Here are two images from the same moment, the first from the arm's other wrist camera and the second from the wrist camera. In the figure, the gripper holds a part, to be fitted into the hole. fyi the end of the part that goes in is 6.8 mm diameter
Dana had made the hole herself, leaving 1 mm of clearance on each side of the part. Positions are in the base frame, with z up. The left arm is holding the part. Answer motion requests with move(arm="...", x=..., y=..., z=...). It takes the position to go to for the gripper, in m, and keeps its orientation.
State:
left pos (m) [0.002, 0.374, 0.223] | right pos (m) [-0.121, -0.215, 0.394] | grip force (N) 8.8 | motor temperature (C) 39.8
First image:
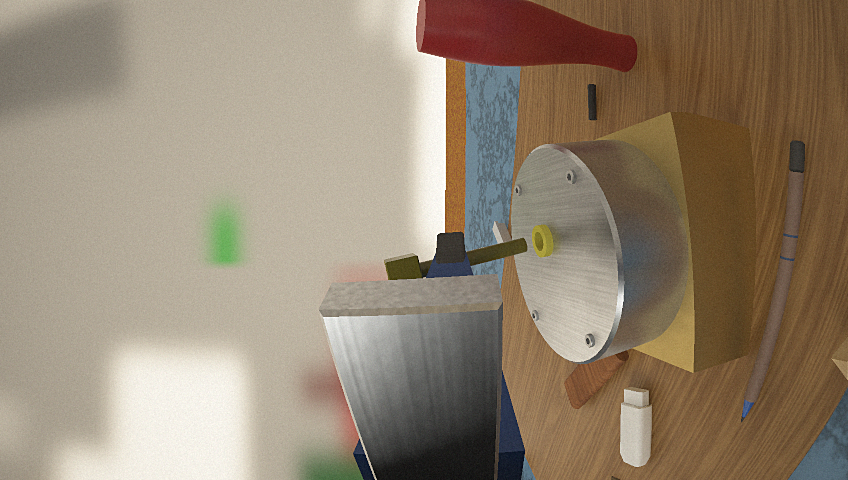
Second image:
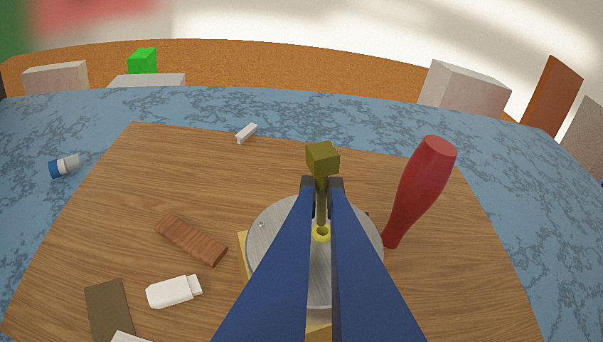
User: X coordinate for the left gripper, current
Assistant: 0.002 m
